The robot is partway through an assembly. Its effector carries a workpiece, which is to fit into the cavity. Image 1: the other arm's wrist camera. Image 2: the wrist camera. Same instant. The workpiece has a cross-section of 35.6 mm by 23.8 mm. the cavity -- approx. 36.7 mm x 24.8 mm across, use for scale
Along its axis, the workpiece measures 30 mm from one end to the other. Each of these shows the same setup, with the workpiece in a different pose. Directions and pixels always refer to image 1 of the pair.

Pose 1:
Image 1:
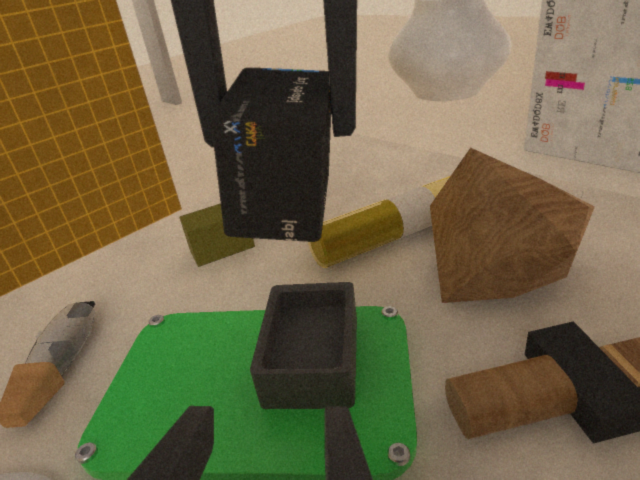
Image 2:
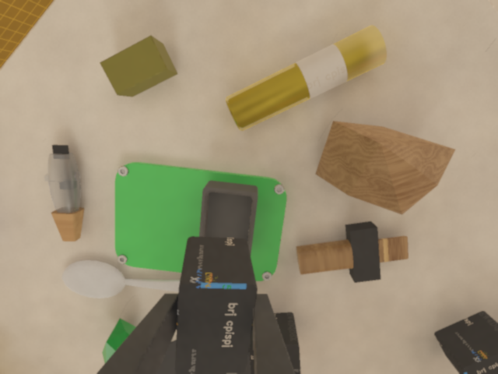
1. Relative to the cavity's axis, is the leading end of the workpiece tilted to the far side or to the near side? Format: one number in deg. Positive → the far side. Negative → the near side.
5
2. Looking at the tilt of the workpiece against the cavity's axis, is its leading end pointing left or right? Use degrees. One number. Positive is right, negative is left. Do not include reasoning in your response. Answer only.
-7
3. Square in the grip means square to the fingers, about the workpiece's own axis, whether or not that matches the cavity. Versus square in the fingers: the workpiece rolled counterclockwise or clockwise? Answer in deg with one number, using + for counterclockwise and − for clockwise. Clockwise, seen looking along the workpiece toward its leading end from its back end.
-6

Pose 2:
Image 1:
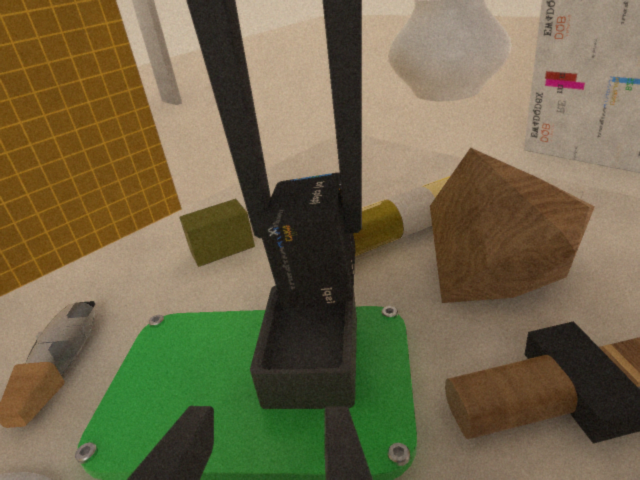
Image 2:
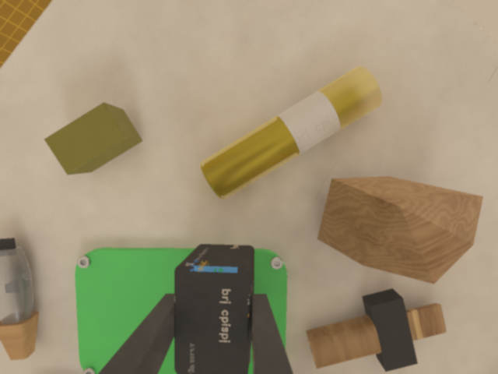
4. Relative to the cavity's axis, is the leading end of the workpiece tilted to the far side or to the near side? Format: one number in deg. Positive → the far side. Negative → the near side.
-4
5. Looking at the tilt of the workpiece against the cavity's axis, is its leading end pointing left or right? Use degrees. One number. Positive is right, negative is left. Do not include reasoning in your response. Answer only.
4
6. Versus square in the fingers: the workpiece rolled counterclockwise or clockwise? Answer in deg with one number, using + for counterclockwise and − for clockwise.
0

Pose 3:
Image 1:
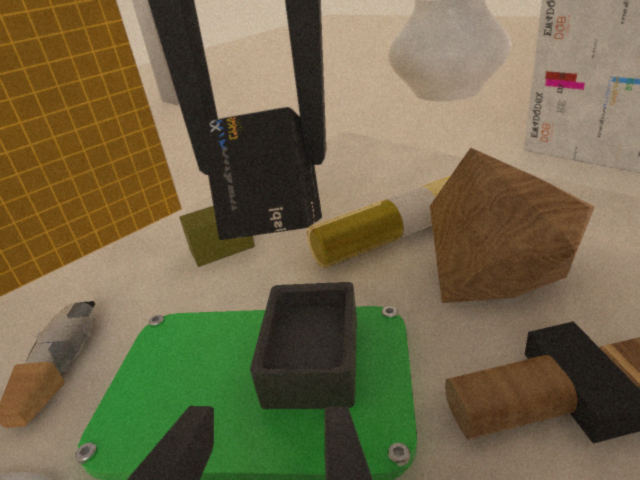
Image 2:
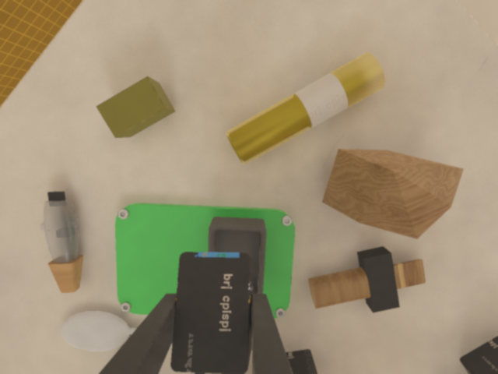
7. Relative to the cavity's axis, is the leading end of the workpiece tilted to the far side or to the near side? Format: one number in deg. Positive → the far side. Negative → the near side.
-27
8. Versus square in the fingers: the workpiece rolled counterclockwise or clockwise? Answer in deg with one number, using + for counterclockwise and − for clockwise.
-1

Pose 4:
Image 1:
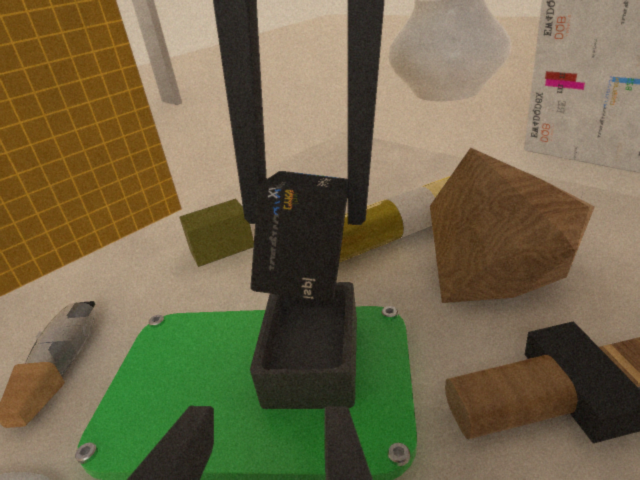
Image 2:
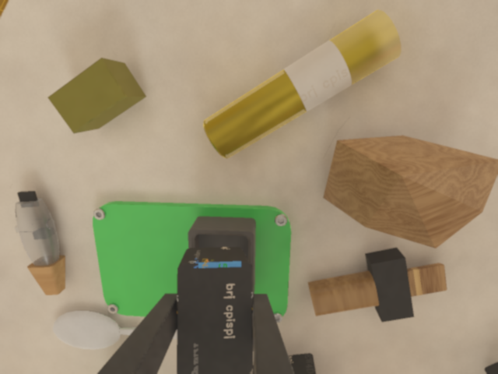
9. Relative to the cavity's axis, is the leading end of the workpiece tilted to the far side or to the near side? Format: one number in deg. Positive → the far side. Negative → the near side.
-16
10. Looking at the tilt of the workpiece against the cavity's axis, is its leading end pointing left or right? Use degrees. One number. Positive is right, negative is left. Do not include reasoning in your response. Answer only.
-15
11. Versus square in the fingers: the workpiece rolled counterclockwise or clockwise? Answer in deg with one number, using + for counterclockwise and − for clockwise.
1

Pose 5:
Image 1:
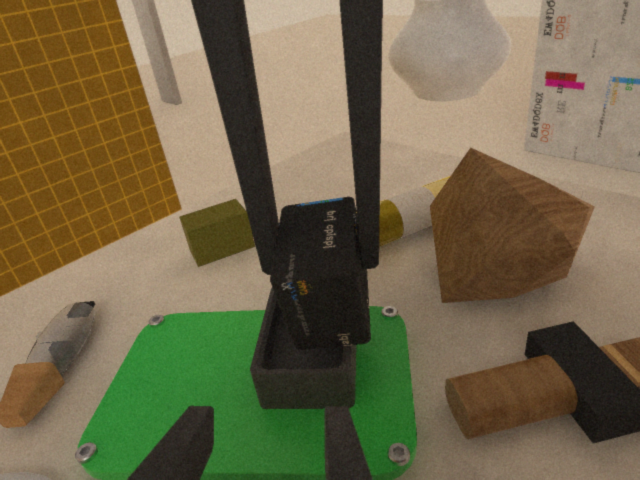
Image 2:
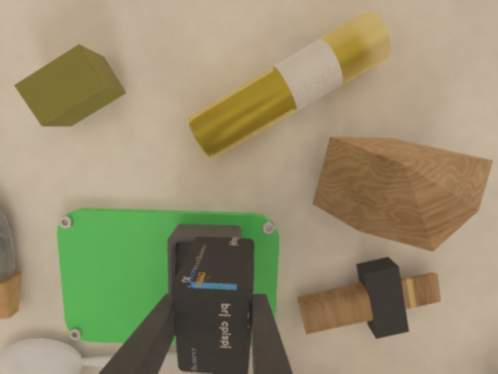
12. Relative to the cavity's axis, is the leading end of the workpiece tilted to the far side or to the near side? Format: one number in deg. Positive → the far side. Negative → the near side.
6
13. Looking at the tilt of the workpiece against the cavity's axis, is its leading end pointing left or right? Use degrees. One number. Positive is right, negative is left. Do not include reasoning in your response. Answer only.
5
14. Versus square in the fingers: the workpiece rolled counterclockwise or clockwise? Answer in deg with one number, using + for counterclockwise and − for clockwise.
0
